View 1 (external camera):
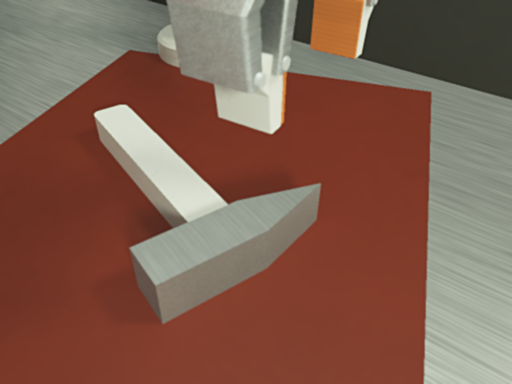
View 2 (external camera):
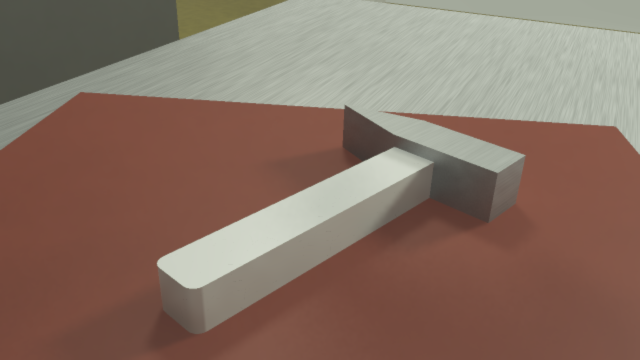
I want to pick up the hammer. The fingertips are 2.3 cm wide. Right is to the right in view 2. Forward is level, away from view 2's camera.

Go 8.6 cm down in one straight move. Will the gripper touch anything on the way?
Yes.
